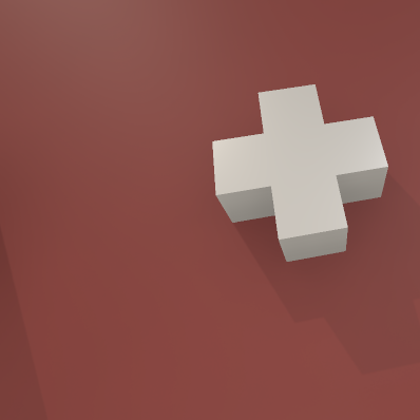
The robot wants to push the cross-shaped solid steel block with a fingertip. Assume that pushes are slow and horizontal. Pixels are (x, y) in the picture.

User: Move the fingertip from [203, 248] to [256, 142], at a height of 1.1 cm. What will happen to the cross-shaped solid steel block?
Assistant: It slides, and turns clockwise by about 50° (seen from above).
